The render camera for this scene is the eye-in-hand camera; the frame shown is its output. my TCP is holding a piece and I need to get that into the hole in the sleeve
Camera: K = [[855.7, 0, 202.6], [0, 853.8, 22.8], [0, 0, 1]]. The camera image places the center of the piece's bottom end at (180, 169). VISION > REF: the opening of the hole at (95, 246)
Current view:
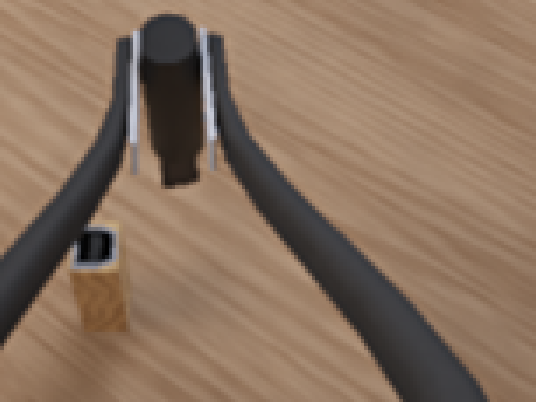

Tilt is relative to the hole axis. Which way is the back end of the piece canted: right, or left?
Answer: It's canted left.
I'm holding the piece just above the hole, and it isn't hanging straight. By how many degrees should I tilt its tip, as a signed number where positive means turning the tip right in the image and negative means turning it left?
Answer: -2°
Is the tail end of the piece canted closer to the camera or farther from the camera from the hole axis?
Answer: Closer
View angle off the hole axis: 28°
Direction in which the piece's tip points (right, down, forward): [0.02, 0.59, 0.80]
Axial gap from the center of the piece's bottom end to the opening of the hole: 24 mm
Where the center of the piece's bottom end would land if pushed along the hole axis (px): (182, 228)
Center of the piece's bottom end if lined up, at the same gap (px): (83, 188)
